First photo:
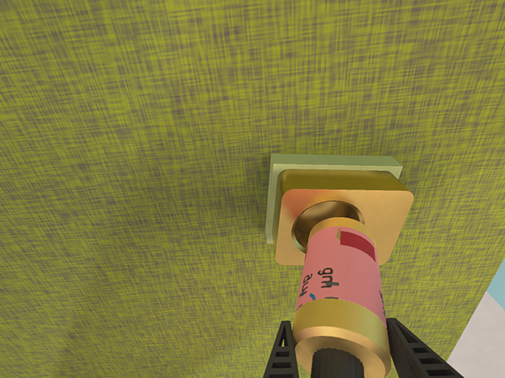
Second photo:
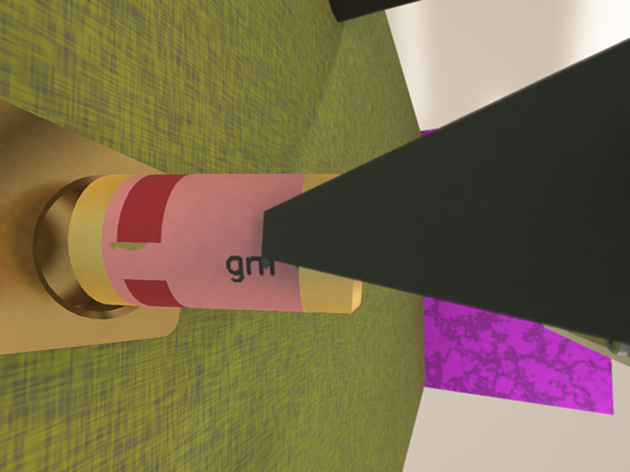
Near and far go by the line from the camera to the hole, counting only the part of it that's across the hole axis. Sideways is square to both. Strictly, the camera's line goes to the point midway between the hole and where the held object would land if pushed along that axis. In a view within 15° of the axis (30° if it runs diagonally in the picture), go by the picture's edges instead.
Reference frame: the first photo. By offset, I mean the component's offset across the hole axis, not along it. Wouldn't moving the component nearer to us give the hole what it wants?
Yes
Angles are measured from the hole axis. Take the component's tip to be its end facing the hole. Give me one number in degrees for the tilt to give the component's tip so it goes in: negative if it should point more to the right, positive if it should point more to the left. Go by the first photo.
+16°
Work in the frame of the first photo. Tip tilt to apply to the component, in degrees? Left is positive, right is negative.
+16°
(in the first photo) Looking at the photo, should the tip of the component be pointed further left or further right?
It should be pointed further left.
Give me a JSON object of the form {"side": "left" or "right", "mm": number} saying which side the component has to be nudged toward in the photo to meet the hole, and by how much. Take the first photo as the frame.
{"side": "left", "mm": 4.5}
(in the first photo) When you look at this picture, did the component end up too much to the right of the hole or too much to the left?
right
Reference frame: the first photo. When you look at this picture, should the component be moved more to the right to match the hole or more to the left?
left
